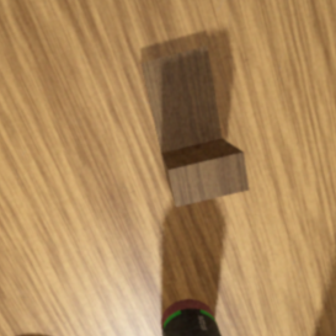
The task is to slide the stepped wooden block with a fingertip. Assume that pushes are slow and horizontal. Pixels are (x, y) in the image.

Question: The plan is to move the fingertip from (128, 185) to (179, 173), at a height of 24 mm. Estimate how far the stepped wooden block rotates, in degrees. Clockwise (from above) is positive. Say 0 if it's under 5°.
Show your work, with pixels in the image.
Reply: In the image, it goes mostly right.
The center of mass is at (194, 149).
The push's line passes below the center of mass.
Pushing right, below the center of mass, turns it counterclockwise.
Answer: -18
